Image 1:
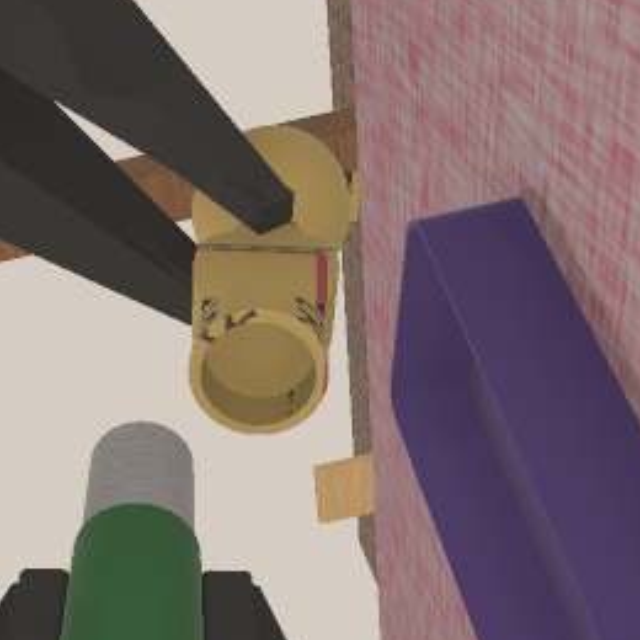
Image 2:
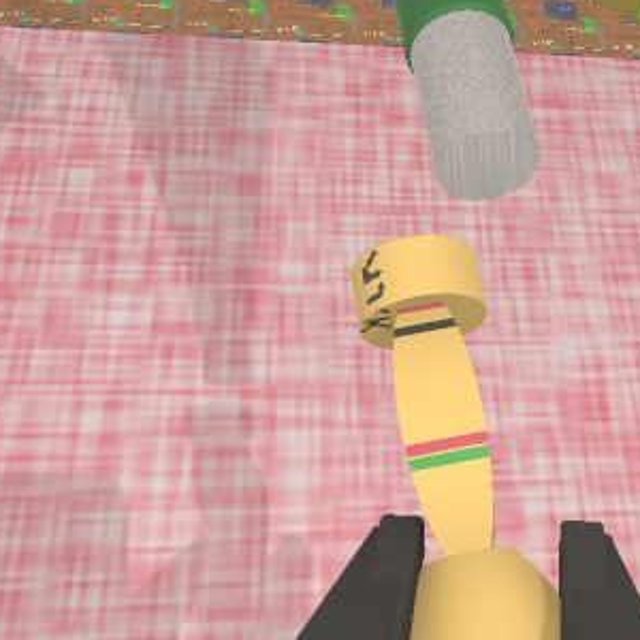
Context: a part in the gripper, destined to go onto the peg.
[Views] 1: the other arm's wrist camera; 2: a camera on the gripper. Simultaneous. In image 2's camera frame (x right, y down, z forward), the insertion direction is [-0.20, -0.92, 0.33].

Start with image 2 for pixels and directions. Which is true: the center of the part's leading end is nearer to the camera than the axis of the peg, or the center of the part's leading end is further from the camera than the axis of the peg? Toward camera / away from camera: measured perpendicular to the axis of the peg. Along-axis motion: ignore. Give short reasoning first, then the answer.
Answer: Image 2: leading end at (413, 266), peg at (488, 166)
Image 1: leading end at (257, 375), peg at (141, 466)
Let g be the gap along the axis, d the offset away from image 2's camera, and s the offset to the right in image 2
s ≈ -13.3 mm
In image 2 it looks 11.0 mm out along the axis: 0.8 g + 0.6 d + 0.04 s = 11.0
In image 1 it looks 14.9 mm across the axis (right is positive): 1.0 d = 14.9
Solving: g = 3.2 mm, d = 14.9 mm
Final answer: Further
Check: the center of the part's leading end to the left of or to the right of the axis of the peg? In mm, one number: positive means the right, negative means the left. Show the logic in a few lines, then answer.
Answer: Leading end at (413, 266), peg at (488, 166)
Gap along the axis ≈ 3.2 mm
Pushed straight on, it lands at (409, 247)
Its miss has a component of 93.7 px to the left
Scale that way ≈ 7.02 px/mm
Offset = 93.7 / 7.02 = 13.3 mm
Final answer: -13.3
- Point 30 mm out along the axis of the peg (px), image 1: (147, 367)
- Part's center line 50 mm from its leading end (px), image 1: (268, 240)
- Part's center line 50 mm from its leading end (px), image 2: (476, 596)
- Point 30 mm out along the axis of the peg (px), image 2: (535, 363)
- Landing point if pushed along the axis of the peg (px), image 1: (259, 386)
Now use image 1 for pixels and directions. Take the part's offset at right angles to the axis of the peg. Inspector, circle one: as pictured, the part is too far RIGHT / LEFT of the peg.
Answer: Right
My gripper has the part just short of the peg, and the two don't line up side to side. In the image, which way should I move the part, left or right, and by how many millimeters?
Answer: Left, 16.1 mm
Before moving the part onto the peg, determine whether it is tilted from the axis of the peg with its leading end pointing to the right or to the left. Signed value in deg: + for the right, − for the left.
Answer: -5
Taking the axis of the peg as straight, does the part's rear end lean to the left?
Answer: No
